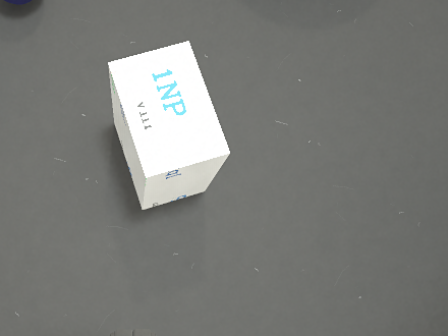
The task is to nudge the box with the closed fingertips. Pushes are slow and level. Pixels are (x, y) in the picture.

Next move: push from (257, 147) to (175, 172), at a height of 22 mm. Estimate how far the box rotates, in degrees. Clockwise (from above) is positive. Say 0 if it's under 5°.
42

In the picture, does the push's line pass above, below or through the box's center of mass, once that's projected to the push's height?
Below it

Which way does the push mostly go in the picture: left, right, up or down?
left
